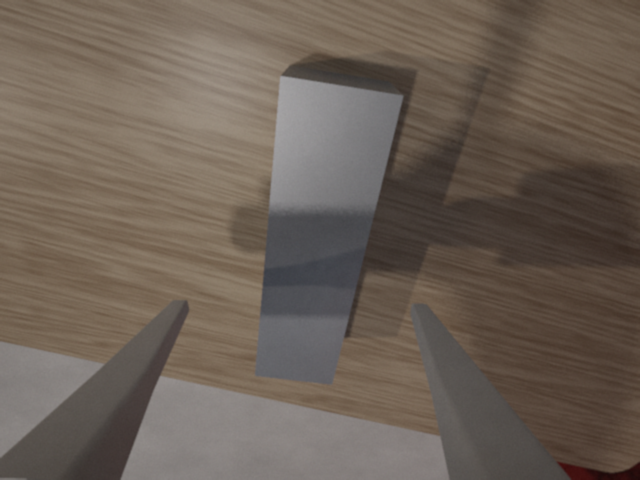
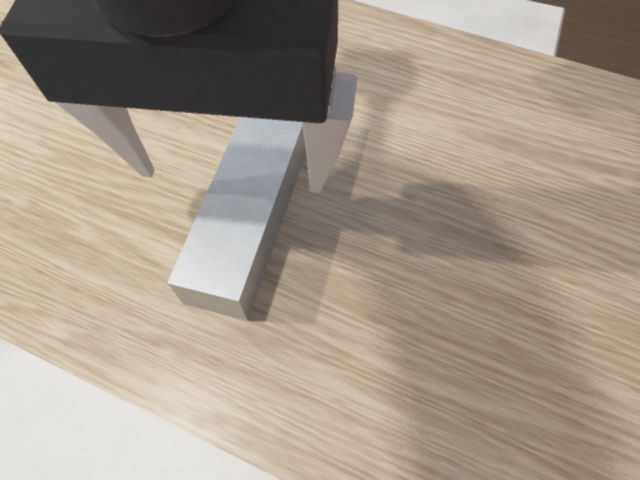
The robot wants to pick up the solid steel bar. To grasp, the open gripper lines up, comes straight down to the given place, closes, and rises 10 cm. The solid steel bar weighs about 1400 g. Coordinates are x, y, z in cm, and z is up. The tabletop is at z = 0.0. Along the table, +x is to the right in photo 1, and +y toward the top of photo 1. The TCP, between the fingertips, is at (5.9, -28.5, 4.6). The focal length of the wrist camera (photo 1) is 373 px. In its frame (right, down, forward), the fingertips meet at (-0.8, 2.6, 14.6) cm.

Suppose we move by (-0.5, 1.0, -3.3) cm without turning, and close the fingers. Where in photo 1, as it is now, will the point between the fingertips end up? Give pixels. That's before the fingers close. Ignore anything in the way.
(291, 242)

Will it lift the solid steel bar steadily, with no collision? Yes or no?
Yes

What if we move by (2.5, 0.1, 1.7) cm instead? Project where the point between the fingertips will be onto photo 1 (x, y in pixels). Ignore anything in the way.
(368, 338)

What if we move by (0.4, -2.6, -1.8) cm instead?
(312, 323)

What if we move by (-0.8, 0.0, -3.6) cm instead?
(286, 256)

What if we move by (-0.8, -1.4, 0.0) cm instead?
(281, 332)

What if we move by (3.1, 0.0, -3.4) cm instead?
(369, 259)

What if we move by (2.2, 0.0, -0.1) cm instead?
(355, 306)
